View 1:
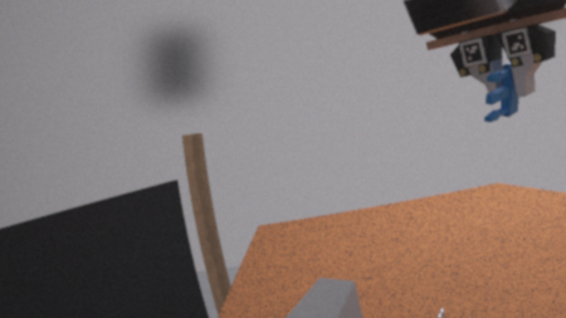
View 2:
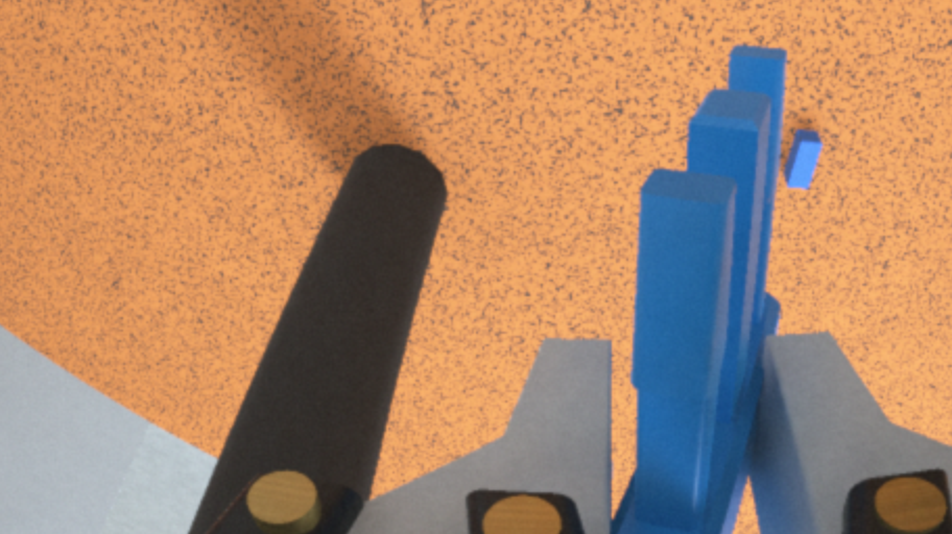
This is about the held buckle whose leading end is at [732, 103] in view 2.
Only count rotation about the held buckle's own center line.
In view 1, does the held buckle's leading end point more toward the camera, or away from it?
Toward
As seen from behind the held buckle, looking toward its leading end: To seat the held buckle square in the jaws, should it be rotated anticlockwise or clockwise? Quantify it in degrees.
18° clockwise
